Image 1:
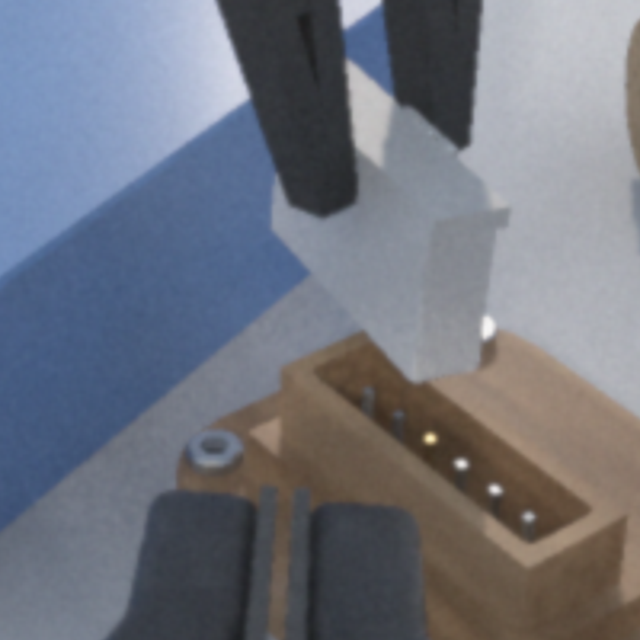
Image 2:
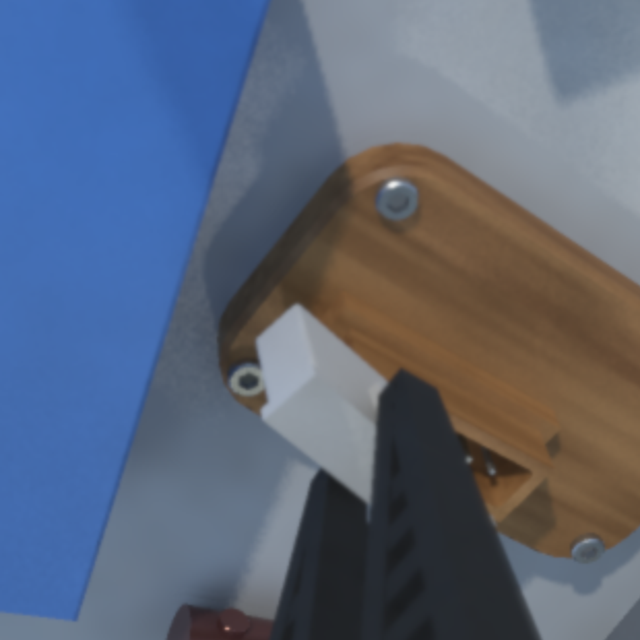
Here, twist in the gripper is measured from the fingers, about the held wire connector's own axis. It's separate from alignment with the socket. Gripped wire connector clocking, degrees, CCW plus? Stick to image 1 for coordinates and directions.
-16°
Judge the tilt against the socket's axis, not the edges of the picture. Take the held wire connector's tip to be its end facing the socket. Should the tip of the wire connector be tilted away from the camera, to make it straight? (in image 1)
Yes
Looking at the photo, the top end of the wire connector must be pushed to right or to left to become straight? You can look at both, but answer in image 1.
left
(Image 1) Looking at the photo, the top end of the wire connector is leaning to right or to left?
right
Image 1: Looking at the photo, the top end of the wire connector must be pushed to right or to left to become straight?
left
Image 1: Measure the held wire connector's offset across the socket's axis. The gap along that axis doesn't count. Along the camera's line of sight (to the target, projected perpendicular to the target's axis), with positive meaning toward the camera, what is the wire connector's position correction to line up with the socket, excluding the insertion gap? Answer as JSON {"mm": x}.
{"mm": 15}
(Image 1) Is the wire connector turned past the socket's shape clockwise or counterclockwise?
clockwise
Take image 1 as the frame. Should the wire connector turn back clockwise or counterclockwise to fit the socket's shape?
counterclockwise
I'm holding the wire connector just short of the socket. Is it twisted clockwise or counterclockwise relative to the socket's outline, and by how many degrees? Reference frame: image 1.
Clockwise, 11 degrees.
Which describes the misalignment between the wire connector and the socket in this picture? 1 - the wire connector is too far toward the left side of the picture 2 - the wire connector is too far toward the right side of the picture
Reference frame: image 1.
1
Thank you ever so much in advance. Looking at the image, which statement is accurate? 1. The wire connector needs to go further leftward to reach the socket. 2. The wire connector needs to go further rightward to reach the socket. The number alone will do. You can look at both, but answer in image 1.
2
